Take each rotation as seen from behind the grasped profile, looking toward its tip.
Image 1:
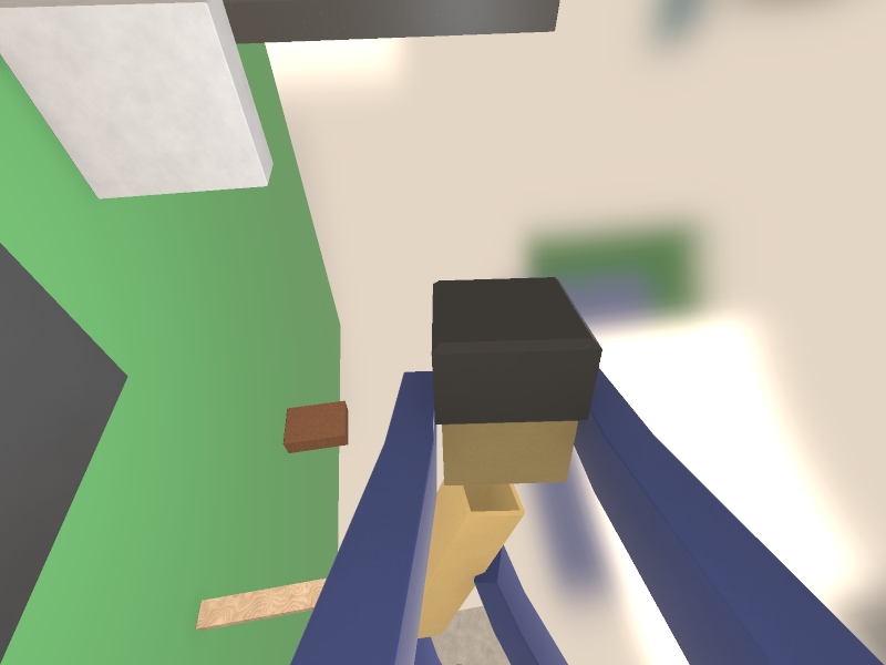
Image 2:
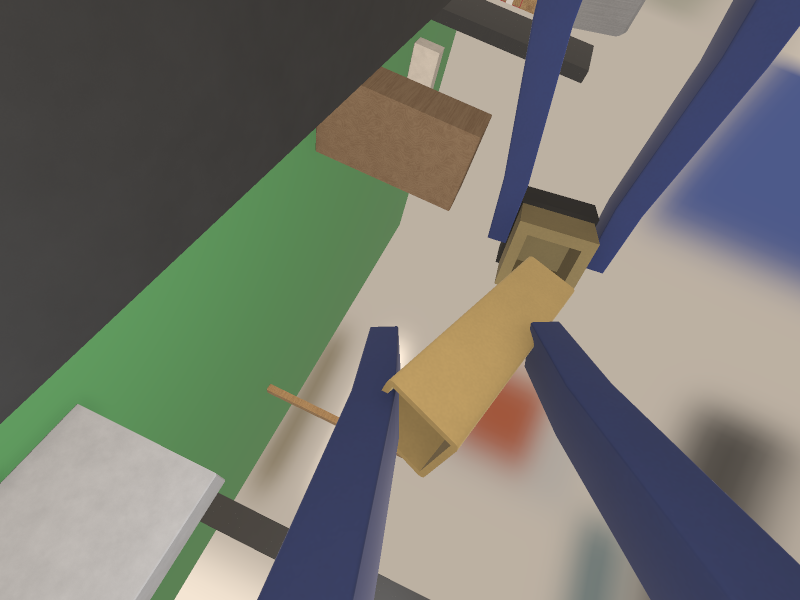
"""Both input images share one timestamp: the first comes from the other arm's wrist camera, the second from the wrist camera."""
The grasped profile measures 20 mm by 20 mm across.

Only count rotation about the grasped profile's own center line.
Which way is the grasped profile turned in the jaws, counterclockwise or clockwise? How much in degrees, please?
clockwise, 29°
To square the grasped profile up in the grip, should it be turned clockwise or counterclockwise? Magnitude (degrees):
counterclockwise, 29°
